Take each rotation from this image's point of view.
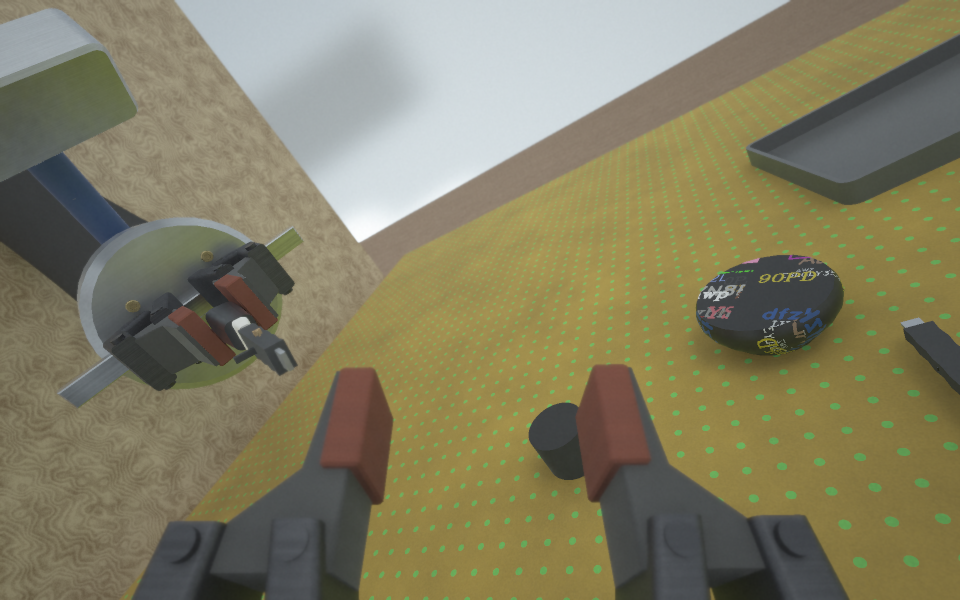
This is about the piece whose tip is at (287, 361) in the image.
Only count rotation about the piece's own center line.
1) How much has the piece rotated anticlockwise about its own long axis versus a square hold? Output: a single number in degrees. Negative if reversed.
-12
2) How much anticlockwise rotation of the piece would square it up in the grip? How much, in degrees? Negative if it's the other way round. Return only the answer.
12
